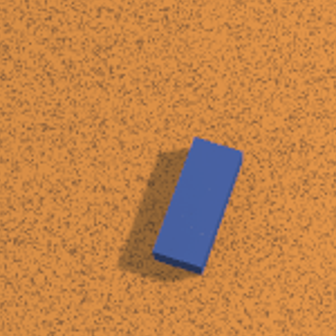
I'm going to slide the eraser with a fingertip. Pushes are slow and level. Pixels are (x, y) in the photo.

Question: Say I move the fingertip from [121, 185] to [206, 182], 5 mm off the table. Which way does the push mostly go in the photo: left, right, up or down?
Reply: right

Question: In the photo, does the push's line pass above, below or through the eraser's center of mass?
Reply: Above it

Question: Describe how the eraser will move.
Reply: It slides, and turns clockwise by about 35° (seen from above).
